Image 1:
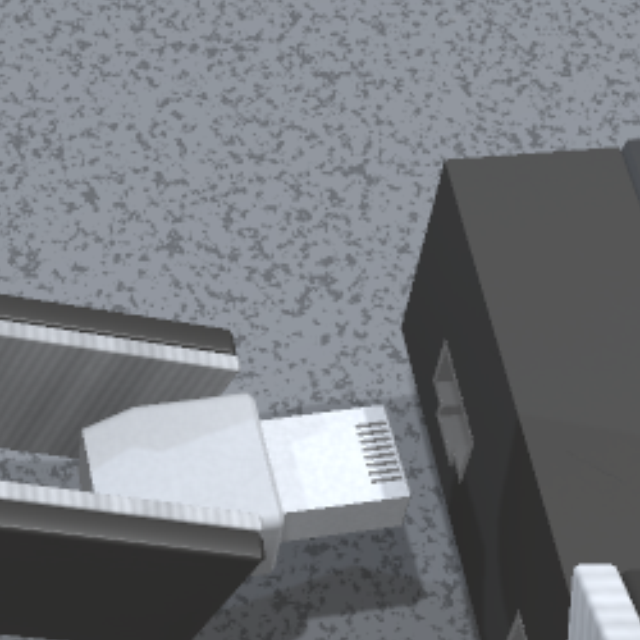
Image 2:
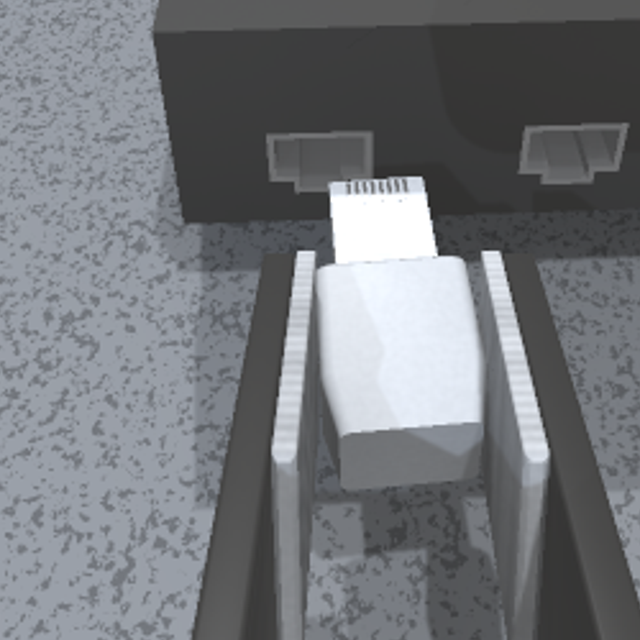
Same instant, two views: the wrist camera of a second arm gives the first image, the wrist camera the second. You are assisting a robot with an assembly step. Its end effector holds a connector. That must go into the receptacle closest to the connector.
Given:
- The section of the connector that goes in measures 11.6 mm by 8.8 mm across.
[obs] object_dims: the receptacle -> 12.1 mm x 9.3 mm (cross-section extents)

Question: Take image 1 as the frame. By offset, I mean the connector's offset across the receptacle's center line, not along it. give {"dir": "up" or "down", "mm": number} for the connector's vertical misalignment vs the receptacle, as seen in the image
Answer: {"dir": "down", "mm": 5.4}

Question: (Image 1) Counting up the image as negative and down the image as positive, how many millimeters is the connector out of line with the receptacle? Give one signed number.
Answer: +5.4 mm

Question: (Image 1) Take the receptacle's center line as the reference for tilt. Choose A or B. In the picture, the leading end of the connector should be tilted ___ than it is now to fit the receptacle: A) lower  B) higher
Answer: A

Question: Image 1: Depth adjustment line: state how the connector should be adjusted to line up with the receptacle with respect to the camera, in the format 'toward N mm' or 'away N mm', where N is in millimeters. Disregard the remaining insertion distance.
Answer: away 4.6 mm

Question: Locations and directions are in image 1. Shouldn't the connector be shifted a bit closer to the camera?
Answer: No

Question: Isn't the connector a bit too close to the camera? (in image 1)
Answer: Yes
